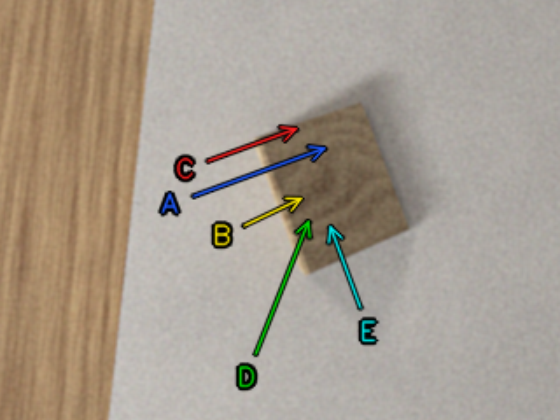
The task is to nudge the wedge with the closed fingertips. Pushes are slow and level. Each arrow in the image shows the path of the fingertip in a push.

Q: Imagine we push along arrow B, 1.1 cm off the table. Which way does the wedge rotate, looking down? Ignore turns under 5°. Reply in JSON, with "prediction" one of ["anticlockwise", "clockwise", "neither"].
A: {"prediction": "neither"}
